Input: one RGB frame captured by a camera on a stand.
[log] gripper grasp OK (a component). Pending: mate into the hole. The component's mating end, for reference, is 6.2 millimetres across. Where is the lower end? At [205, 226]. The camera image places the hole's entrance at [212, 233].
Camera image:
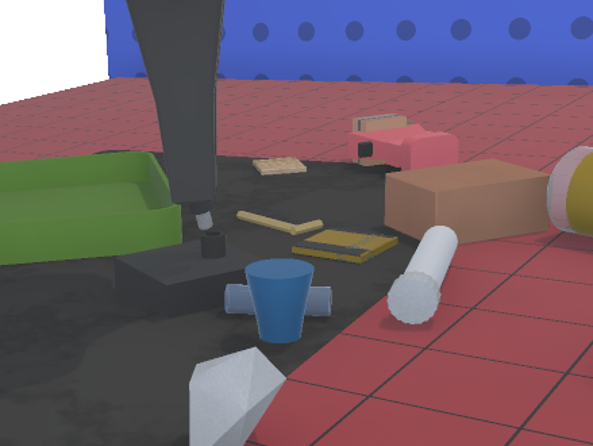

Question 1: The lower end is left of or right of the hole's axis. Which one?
Left
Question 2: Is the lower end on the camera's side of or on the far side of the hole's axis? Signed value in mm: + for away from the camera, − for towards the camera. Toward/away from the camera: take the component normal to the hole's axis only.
5.7
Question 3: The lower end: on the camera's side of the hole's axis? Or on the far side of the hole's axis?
Far side
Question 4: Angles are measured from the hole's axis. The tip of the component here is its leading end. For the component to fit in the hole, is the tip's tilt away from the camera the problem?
Yes
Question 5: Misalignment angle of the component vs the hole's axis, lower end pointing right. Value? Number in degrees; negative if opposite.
11
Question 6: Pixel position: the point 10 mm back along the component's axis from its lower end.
[200, 206]
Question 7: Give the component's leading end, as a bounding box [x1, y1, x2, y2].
[198, 222, 212, 229]
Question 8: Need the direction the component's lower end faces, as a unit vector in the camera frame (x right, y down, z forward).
[0.29, 0.81, 0.51]
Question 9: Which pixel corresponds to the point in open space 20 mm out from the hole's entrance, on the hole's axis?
[211, 187]
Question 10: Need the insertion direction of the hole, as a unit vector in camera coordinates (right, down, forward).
[0.08, 0.94, 0.33]
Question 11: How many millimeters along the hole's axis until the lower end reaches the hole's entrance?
2.0 mm
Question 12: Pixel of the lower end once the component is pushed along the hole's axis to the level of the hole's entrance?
[206, 230]
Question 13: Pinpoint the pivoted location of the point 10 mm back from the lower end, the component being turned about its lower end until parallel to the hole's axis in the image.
[205, 203]
